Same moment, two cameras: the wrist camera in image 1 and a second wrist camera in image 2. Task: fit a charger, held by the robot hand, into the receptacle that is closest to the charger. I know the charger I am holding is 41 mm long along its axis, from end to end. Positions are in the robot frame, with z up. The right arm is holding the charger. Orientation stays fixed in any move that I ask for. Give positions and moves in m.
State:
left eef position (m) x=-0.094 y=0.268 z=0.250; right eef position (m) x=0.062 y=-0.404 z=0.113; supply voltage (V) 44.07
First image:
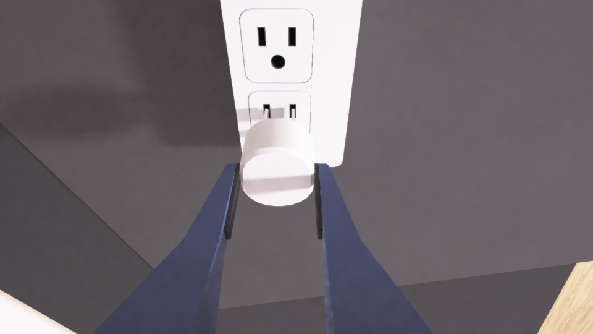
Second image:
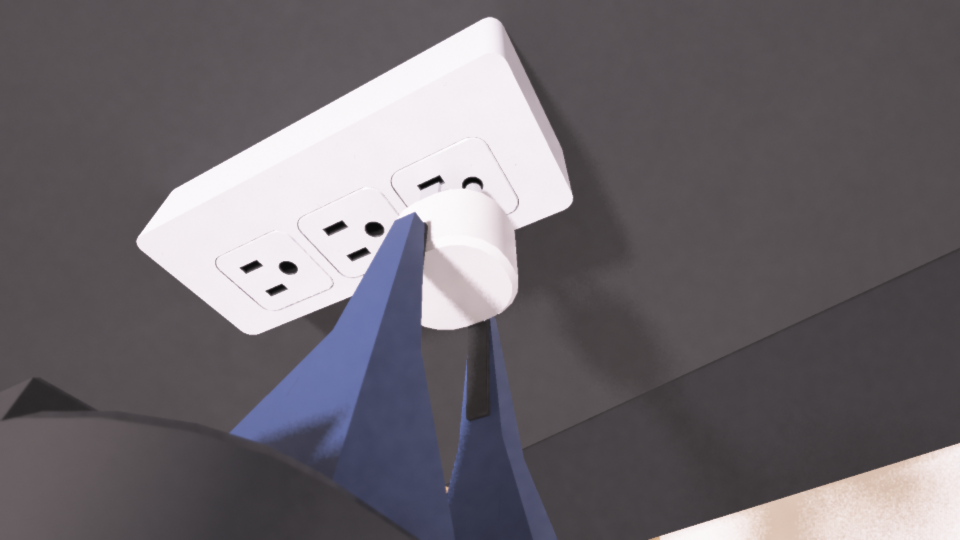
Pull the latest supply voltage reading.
44.07 V
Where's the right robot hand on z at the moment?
0.113 m
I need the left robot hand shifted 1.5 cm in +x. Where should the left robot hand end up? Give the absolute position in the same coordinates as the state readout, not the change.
x=-0.079 y=0.268 z=0.250
